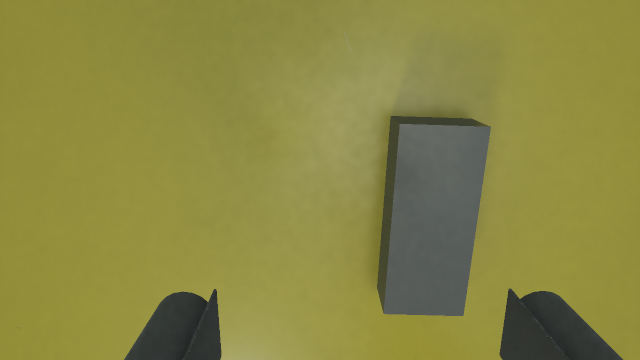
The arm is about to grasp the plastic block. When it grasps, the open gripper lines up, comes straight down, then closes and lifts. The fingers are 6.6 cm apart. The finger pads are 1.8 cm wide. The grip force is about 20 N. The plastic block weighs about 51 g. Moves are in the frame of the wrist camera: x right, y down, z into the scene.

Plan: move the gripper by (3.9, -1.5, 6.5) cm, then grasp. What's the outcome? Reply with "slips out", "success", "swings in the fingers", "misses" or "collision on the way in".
misses

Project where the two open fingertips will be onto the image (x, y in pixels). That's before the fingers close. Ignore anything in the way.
(359, 227) and (531, 227)
